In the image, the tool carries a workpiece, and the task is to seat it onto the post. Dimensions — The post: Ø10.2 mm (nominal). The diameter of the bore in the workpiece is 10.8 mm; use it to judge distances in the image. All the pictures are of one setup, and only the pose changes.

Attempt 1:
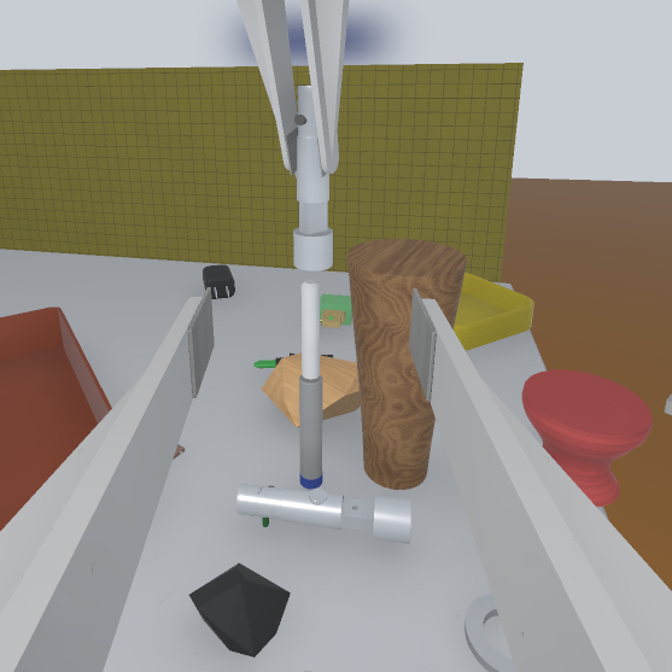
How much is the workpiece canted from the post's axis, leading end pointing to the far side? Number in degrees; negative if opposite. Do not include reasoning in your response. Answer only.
0.0

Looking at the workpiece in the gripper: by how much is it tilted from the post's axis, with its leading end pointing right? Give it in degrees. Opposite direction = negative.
0.0

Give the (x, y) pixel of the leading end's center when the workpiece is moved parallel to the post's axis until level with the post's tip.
[313, 282]

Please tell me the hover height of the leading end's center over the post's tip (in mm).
10.2 mm

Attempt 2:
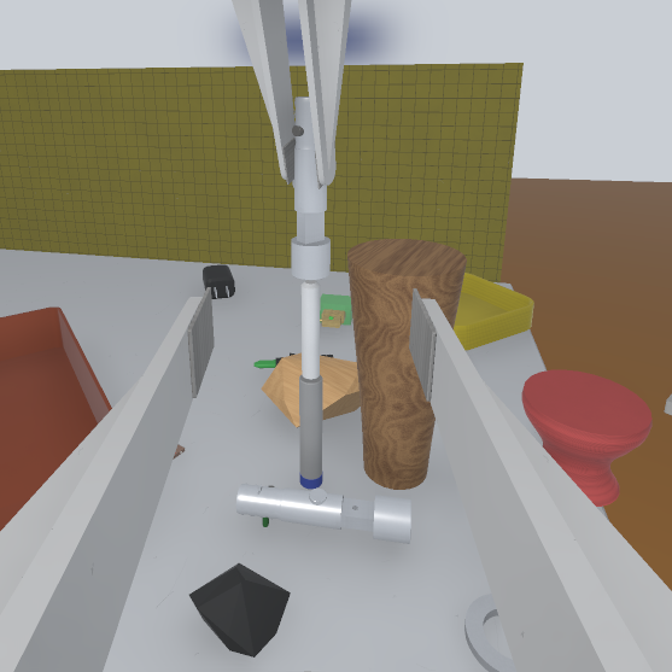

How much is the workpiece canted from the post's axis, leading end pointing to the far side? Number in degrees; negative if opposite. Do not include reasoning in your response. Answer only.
0.0

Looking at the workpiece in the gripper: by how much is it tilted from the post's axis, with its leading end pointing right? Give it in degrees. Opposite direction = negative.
0.0

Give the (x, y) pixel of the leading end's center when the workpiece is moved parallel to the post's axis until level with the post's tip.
[310, 281]

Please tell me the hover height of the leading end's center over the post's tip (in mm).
4.8 mm

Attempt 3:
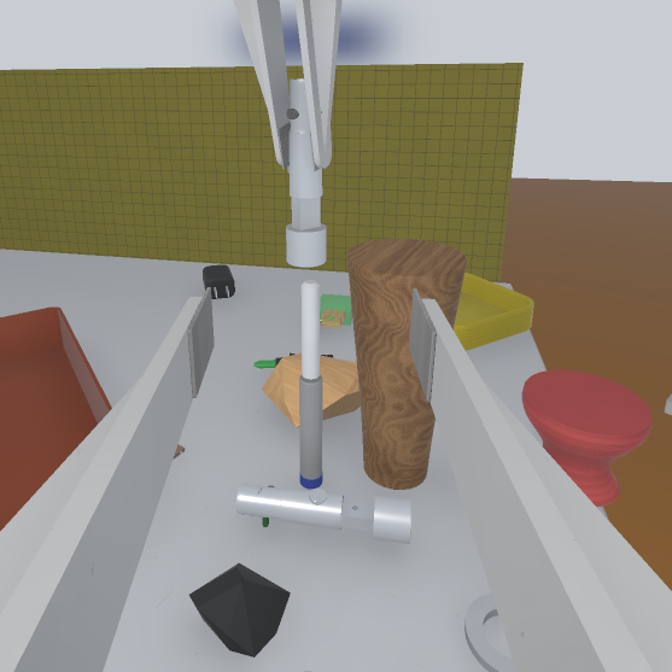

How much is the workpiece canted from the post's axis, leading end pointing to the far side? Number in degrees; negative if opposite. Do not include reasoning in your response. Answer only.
0.0

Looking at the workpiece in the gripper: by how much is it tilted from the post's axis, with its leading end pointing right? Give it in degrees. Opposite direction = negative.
0.0

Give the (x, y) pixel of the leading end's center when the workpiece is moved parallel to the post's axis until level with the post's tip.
[306, 284]

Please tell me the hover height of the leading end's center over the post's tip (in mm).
13.3 mm

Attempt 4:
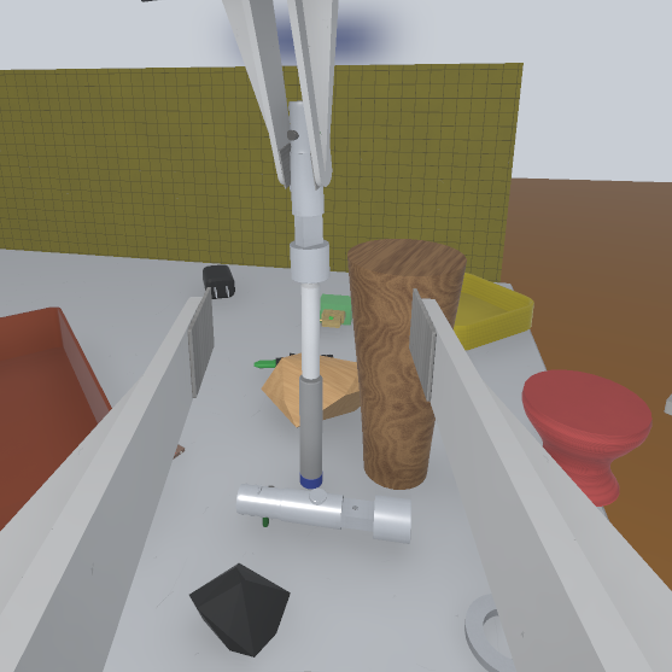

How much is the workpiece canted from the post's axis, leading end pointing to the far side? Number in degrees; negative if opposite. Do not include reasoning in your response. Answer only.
-0.9

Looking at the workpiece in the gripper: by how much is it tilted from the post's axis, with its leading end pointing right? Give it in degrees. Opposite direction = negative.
1.9

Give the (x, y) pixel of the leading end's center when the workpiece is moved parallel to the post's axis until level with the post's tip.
[310, 281]

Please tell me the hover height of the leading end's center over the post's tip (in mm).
2.8 mm

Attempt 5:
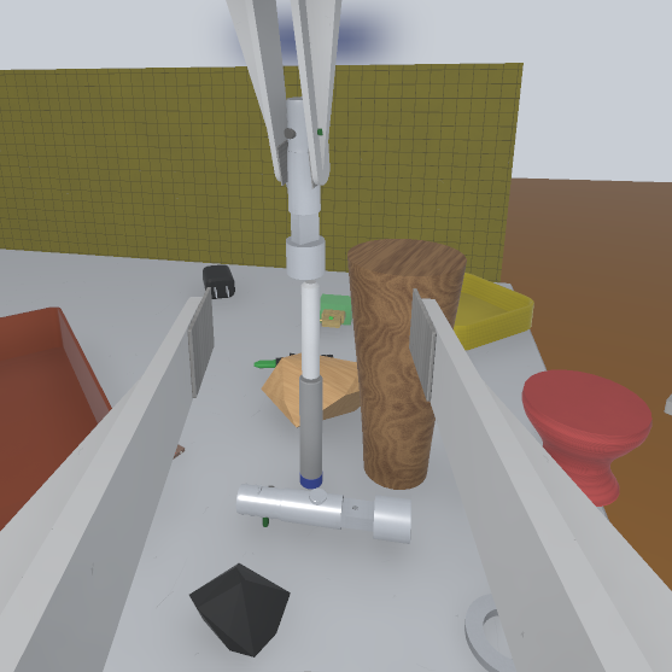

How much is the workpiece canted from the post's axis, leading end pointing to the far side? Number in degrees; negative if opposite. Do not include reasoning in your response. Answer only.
4.0

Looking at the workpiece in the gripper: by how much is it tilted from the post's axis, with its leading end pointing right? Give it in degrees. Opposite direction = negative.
0.9

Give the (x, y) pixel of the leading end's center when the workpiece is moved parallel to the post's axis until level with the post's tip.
[306, 280]

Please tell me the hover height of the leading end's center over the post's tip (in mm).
4.5 mm

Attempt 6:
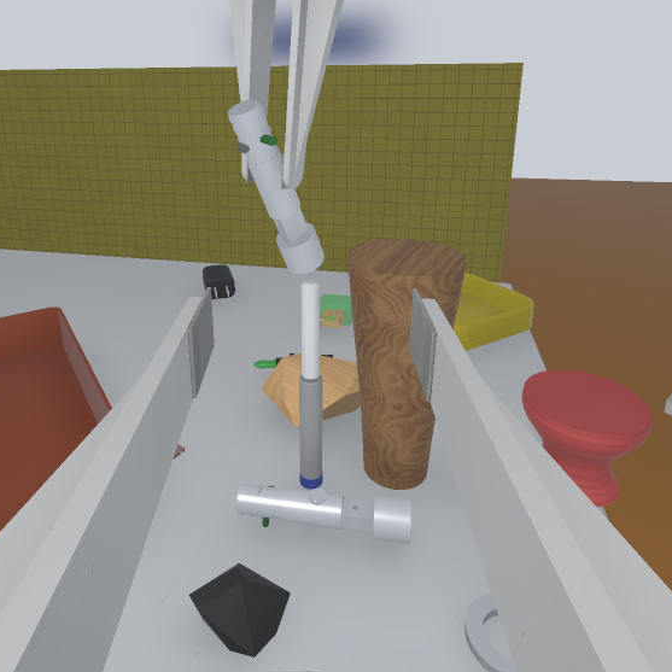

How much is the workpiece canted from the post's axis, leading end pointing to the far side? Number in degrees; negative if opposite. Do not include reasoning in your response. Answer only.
20.4

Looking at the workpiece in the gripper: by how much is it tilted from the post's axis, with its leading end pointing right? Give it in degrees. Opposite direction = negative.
17.1

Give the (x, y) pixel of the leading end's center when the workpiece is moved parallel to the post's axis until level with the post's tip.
[306, 281]

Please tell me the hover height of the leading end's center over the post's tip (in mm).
11.4 mm

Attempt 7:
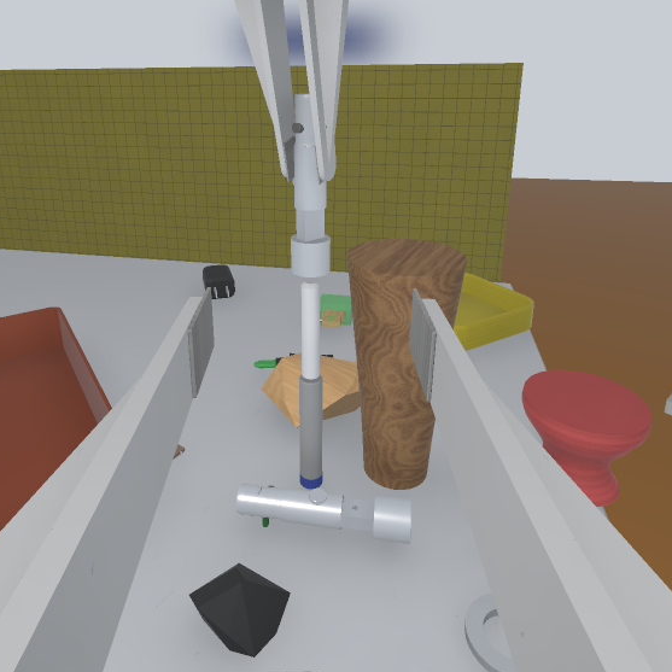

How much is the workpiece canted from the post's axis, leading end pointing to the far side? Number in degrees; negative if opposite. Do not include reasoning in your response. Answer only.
0.0

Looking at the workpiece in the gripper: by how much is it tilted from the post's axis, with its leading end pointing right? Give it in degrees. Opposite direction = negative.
0.0

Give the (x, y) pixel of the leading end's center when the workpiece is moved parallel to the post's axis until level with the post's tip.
[310, 281]

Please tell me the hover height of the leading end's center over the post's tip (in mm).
6.2 mm

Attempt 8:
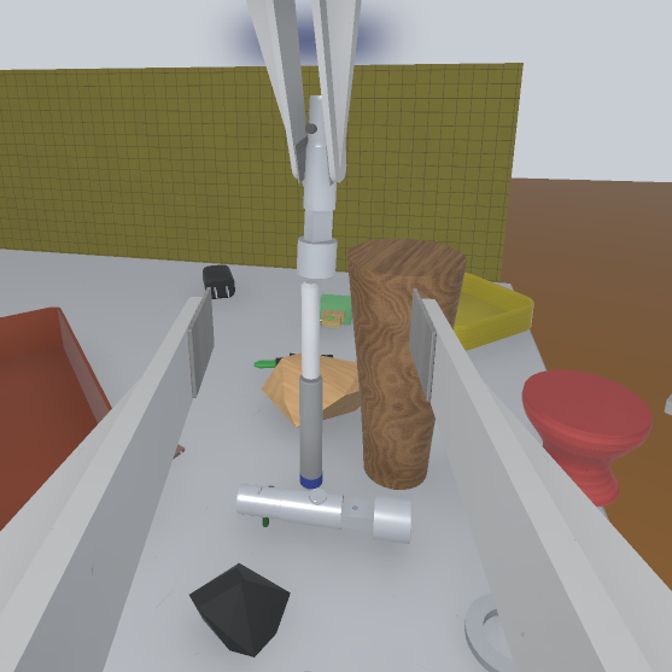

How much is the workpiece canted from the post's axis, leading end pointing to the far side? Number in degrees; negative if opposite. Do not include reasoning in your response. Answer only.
-3.5

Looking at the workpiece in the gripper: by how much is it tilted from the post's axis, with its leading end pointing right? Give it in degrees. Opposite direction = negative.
-2.8

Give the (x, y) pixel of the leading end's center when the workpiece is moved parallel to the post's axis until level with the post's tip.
[315, 282]

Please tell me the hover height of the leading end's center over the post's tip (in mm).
5.2 mm
